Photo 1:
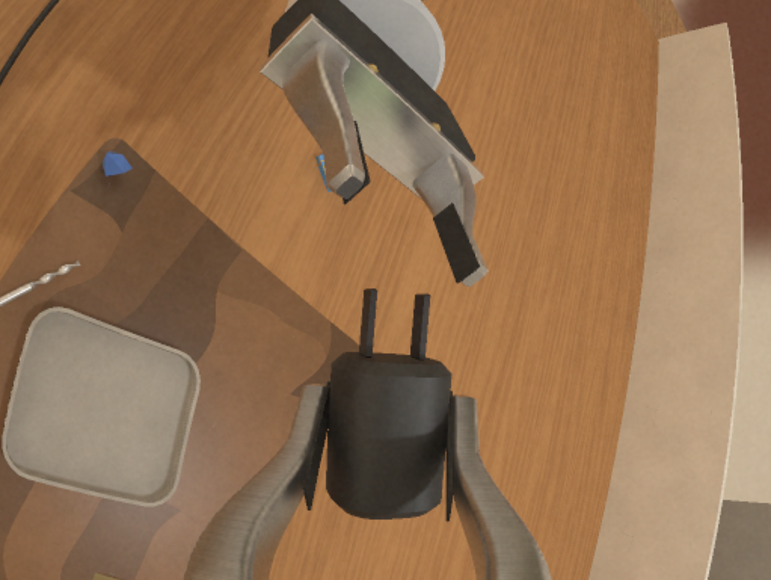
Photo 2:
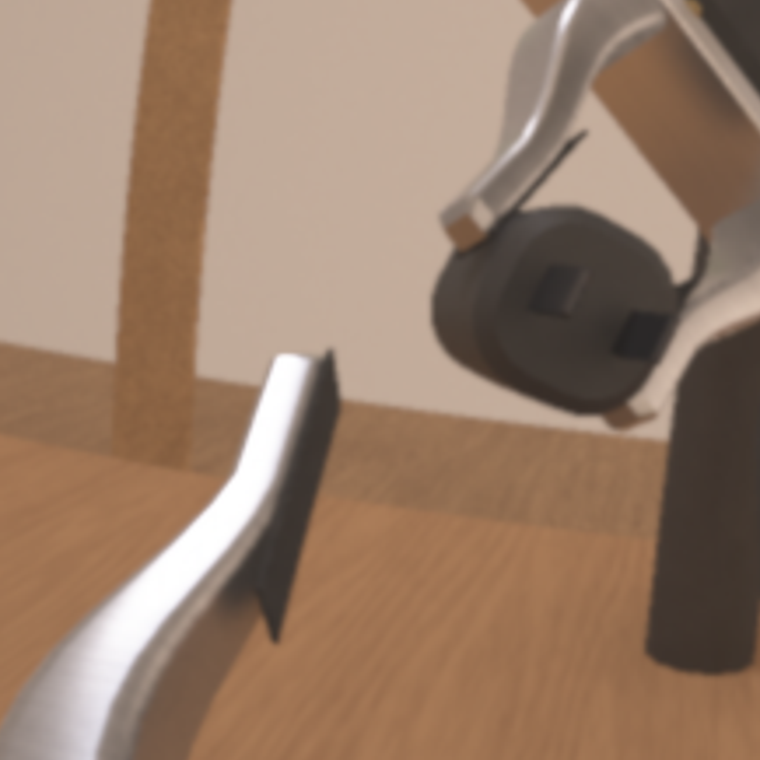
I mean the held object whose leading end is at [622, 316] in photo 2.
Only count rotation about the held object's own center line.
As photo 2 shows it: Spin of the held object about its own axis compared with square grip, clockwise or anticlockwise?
Anticlockwise
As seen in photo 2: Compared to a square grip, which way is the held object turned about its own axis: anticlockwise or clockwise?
Anticlockwise
